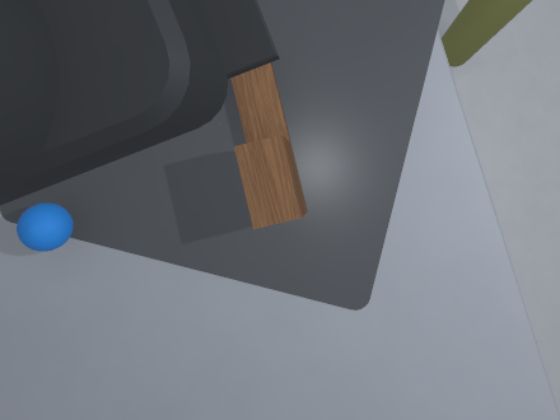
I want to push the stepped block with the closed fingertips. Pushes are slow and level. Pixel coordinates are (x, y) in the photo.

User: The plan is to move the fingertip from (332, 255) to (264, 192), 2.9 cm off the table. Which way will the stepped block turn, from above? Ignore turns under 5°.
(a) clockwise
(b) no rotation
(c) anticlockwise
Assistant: a
